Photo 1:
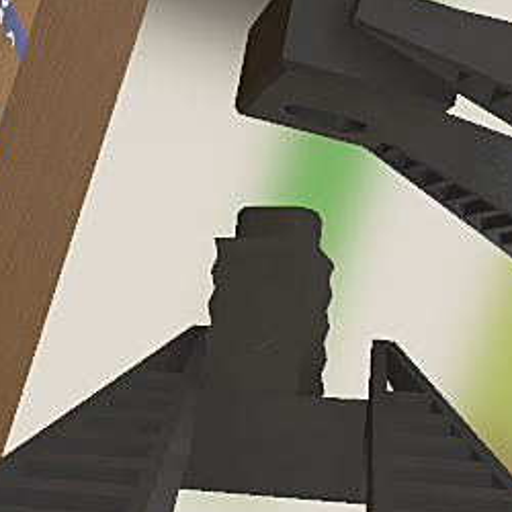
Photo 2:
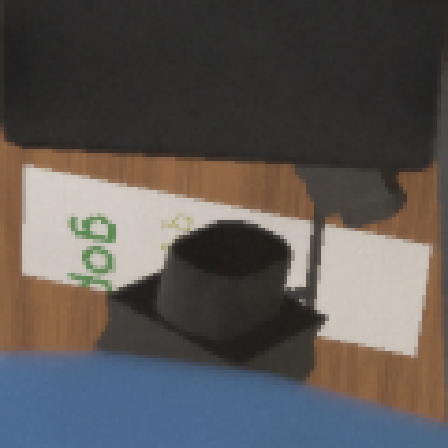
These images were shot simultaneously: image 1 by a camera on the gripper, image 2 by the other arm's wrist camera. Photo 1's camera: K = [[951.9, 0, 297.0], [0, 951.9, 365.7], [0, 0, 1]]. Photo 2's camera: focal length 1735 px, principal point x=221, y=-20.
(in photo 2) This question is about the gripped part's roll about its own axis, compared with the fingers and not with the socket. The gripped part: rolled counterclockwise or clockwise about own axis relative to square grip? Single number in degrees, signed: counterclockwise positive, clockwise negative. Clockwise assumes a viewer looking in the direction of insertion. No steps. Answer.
14
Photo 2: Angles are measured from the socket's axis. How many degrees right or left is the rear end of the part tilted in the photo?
10° left.
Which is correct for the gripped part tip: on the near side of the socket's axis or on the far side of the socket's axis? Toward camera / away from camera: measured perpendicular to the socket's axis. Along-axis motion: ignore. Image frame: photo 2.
Far side
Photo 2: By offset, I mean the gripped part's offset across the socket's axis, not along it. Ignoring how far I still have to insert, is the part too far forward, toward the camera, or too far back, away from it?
It's too far back.
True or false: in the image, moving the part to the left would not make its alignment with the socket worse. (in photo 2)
False
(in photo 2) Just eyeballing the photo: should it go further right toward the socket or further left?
It should go further right.
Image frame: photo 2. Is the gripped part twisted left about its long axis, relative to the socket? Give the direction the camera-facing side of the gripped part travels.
Yes
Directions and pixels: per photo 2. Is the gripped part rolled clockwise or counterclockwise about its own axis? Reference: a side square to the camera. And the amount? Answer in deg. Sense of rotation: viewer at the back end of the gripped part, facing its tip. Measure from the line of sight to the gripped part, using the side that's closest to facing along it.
Counterclockwise, 29°
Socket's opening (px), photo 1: x=324, y=120
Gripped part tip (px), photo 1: x=280, y=214
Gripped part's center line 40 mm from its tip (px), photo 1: x=258, y=449
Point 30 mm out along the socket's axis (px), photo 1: x=291, y=287
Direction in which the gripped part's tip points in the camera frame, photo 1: [0.09, -0.99, 0.14]
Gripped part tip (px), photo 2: x=232, y=247
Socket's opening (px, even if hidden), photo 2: x=283, y=101
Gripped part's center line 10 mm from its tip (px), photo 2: x=211, y=335
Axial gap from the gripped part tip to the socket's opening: 18.6 mm
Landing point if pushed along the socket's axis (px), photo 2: x=239, y=75
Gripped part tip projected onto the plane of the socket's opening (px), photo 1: x=300, y=106
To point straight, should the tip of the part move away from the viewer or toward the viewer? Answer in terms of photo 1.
toward
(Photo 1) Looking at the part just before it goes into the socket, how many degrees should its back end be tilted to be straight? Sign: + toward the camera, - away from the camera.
-9°
